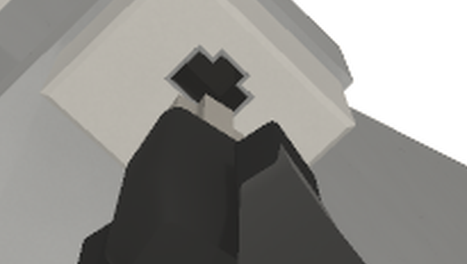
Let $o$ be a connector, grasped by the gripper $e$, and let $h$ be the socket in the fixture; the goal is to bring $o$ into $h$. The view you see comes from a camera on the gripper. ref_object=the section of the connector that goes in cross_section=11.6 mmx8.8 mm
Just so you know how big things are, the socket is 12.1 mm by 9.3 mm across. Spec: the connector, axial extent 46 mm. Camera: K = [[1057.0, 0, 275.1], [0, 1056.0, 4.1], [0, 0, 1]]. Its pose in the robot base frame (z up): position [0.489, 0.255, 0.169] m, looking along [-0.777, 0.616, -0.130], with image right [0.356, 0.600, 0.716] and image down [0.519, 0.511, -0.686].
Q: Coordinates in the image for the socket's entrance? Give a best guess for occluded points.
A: (209, 87)

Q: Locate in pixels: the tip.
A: (199, 131)

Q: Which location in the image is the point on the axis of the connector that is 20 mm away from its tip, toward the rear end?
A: (194, 182)

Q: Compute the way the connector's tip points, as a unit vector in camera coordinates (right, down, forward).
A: [-0.04, -0.22, 0.97]

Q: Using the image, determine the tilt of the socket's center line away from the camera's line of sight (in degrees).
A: 18

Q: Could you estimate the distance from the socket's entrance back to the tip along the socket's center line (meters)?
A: 0.025

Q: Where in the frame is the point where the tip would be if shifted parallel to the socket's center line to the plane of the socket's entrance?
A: (201, 79)

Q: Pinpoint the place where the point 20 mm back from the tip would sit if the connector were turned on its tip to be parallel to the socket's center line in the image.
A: (196, 185)

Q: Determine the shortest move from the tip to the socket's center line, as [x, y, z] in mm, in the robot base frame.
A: [0.9, 1.8, 0.0]

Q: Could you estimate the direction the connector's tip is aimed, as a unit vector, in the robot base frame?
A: [-0.89, 0.46, 0.00]

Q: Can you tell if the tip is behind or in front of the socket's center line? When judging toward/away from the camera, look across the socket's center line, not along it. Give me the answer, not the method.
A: In front

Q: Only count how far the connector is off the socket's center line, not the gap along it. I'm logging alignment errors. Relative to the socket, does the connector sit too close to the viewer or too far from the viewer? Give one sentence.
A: It sits too close to the viewer.

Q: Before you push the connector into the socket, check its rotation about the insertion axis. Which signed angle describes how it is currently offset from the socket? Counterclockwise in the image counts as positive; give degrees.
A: +12°

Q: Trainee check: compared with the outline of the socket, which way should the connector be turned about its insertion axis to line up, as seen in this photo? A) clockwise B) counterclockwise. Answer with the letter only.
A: A

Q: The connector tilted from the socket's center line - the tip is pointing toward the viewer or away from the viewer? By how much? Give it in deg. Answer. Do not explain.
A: 1° away

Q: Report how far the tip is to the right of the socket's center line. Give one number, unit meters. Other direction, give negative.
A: -0.001

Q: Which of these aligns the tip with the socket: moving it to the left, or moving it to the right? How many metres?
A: 0.001 m right

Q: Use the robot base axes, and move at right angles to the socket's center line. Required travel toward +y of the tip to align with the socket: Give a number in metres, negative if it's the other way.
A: +0.002

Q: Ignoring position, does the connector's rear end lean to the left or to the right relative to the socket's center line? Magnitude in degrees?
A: 1° left
